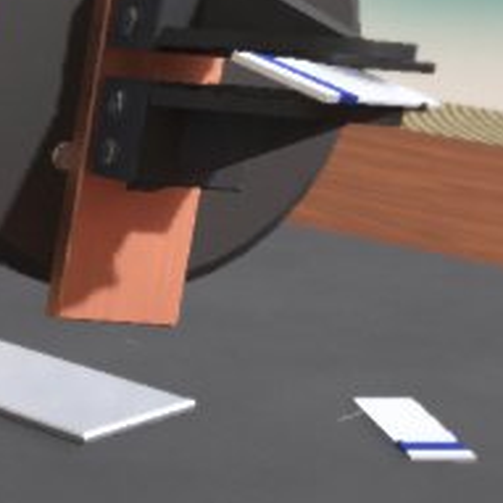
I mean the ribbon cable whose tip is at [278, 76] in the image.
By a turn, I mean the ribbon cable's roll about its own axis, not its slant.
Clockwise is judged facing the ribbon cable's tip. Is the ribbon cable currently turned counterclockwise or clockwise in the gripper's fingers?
Clockwise
